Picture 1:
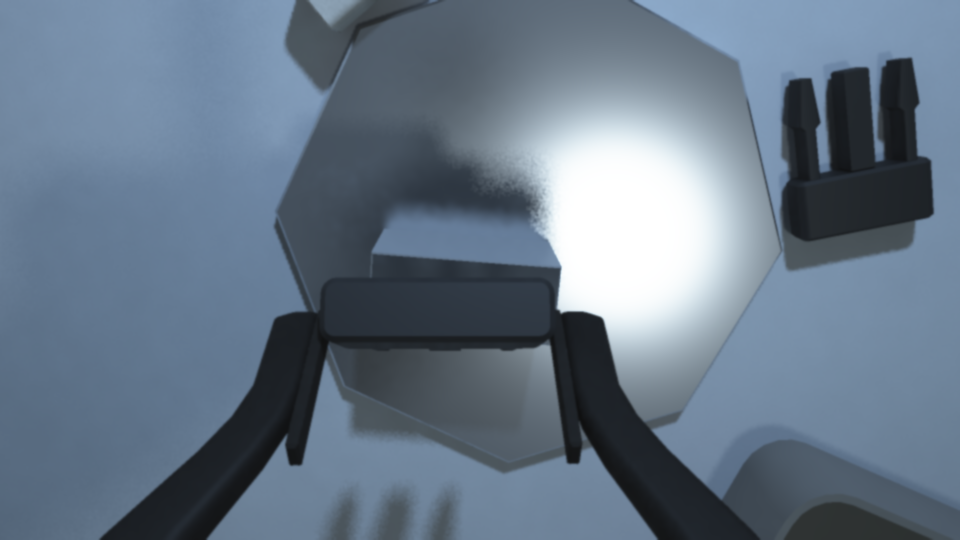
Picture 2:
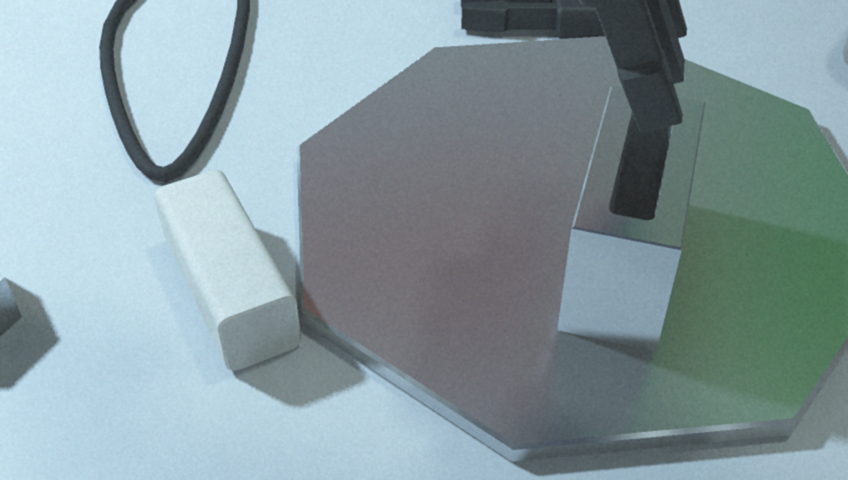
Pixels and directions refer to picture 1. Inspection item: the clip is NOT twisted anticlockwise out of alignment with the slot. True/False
False
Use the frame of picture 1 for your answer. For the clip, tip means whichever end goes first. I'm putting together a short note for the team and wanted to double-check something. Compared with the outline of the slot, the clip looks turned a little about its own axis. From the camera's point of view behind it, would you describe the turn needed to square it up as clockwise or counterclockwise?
Clockwise
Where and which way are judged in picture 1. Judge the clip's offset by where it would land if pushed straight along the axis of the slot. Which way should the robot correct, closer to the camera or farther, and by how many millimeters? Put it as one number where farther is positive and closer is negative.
-0.8 mm
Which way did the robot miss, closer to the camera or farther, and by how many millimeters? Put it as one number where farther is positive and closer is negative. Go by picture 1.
+0.8 mm
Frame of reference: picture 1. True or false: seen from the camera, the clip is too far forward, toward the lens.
False
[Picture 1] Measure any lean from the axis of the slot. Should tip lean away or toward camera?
toward
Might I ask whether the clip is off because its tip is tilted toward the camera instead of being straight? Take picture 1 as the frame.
No
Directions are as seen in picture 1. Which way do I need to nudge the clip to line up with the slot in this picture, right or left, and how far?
Right, 4.1 mm
